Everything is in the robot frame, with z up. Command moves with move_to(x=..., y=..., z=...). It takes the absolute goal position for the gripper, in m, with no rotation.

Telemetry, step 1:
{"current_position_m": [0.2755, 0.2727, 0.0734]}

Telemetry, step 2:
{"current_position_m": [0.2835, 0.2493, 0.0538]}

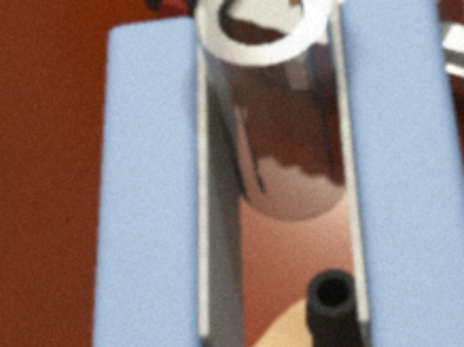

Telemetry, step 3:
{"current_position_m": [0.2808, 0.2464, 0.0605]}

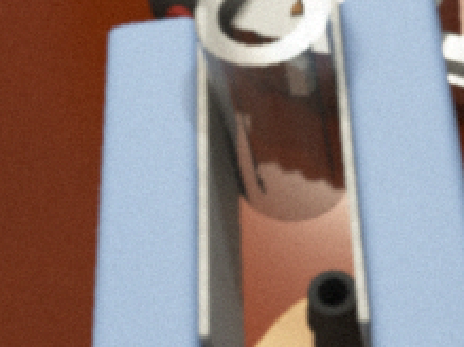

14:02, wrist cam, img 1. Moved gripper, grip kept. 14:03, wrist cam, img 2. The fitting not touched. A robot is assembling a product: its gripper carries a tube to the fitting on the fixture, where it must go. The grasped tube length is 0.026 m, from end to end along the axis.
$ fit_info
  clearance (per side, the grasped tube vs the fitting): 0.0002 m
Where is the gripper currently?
[0.2808, 0.2464, 0.0605]

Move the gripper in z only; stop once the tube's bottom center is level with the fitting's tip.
move_to(x=0.2808, y=0.2464, z=0.0362)

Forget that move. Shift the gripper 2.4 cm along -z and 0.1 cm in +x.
move_to(x=0.2818, y=0.2464, z=0.0365)

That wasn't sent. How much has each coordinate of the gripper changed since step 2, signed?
[-0.0027, -0.0029, 0.0067]
